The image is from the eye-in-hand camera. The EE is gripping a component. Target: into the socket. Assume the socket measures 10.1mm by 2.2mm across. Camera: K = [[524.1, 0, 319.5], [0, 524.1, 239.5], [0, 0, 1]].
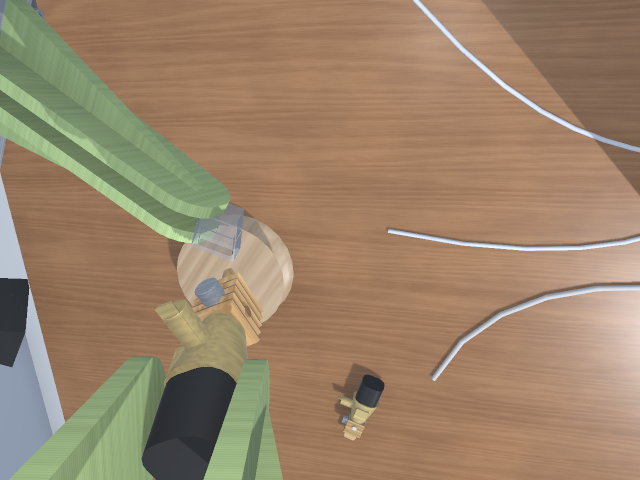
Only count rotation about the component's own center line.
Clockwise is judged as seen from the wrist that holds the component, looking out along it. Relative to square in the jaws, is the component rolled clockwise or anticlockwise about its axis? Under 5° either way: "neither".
anticlockwise
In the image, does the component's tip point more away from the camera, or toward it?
away
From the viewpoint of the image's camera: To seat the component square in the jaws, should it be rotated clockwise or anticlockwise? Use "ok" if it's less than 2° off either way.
clockwise
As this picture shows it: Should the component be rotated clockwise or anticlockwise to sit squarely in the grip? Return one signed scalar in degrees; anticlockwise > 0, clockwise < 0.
-26.3
